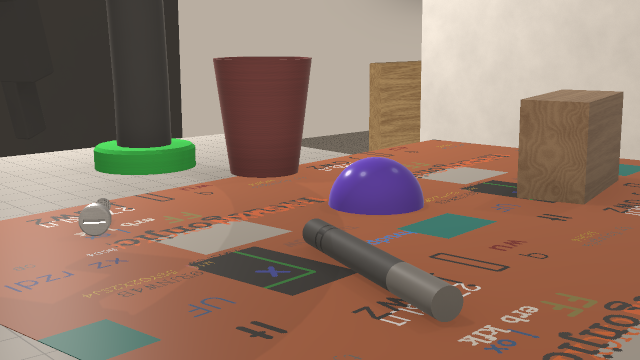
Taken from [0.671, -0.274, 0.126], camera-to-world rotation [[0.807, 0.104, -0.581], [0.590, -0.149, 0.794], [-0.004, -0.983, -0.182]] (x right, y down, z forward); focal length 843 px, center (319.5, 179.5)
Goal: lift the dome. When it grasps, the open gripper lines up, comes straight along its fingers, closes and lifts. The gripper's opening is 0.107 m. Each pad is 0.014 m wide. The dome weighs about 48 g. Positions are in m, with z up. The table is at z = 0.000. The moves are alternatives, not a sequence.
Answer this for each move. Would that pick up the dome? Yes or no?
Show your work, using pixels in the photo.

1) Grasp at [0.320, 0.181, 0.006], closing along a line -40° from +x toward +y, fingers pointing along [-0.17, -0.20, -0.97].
Open fingertips: [283, 184] and [317, 215]
Their height above the table: 0.006 m
Way in: clear.
Between the pads: nothing. They close 0.014 m to the side of it.
Answer: No

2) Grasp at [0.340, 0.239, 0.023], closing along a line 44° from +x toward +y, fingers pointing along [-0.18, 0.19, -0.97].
Open fingertips: [296, 168] and [439, 164]
Their height above the table: 0.023 m
Way in: clear.
The fingers overlap it by 0.008 m from their tips.
They meet a corner or a slope.
That's too steep for friction to hold.
Answer: No
